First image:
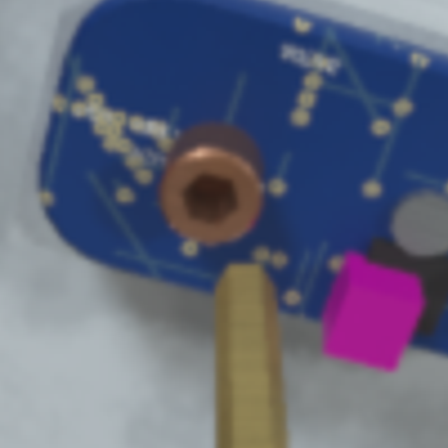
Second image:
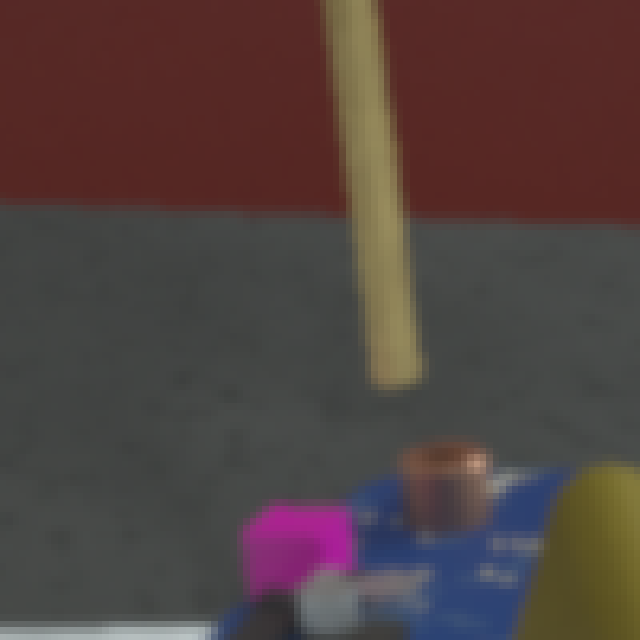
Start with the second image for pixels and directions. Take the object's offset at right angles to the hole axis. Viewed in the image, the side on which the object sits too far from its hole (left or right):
Left

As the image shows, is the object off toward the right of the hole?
No

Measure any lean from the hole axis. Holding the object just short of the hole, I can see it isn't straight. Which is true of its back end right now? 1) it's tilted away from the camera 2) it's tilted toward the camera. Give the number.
2

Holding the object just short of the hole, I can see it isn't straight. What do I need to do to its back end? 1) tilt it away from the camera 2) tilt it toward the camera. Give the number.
1

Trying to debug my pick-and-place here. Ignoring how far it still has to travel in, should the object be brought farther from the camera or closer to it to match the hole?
Farther

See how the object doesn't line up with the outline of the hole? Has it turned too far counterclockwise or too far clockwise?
counterclockwise

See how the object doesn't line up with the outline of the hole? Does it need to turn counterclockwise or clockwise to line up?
clockwise

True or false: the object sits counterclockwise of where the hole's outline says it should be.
True.
